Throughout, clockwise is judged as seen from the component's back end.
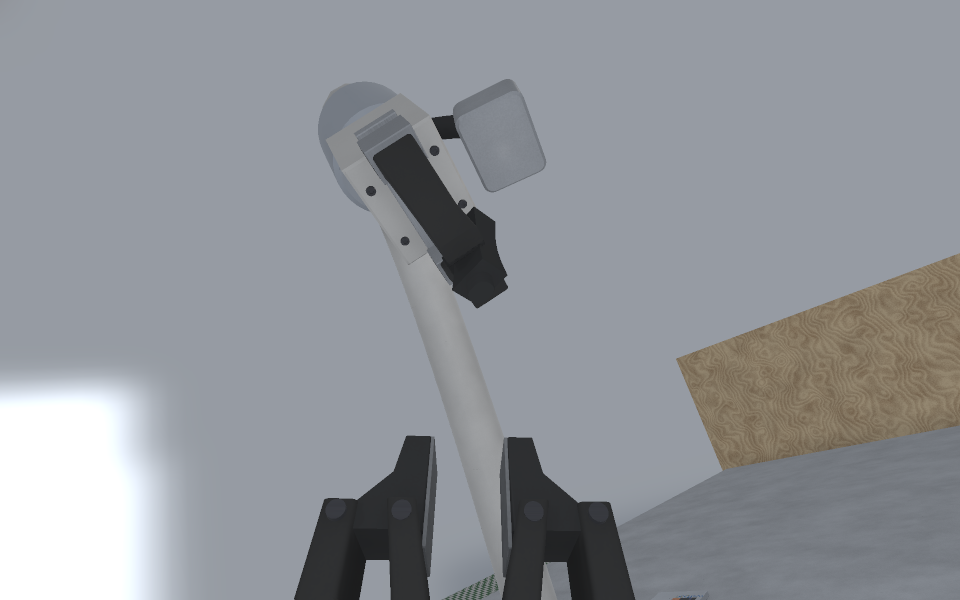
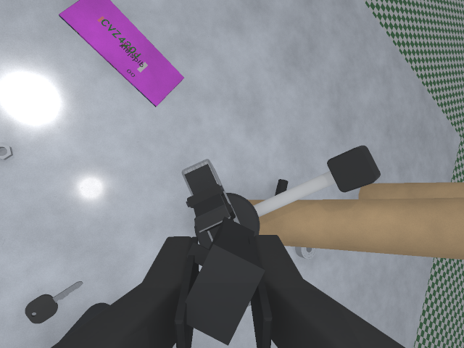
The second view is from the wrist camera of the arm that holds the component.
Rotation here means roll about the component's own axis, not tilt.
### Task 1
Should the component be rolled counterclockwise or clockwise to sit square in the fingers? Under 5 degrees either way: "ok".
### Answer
Counterclockwise
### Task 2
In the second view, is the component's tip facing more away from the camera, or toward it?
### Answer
Away
